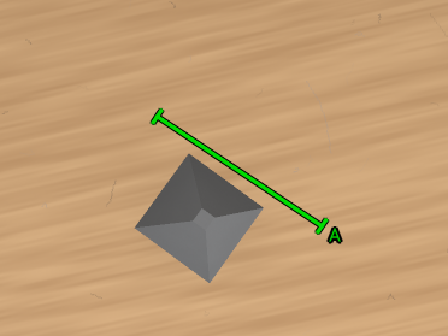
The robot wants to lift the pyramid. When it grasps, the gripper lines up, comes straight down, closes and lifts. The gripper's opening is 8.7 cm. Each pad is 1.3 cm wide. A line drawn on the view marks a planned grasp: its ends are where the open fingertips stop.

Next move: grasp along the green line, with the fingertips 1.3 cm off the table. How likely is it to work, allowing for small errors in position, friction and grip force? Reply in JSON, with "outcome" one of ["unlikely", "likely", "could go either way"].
{"outcome": "unlikely"}
